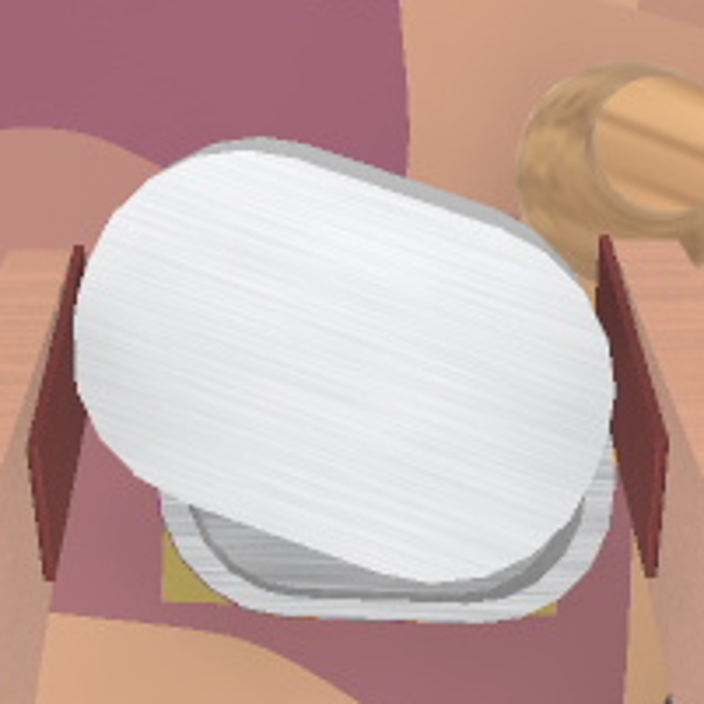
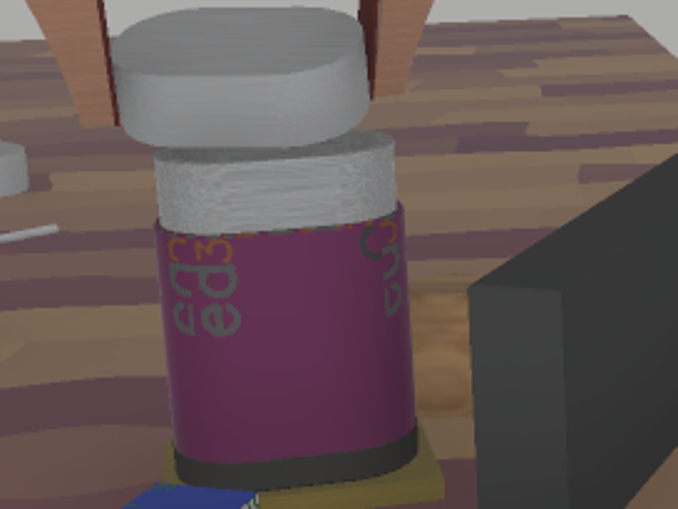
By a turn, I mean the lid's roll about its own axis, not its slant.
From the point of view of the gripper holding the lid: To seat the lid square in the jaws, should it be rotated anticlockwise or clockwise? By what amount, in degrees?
anticlockwise, 20 degrees
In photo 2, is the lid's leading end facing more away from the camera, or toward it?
away
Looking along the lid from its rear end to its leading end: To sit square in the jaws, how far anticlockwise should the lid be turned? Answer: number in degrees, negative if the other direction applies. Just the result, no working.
+20
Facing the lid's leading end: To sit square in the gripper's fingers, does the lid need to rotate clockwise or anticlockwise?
clockwise
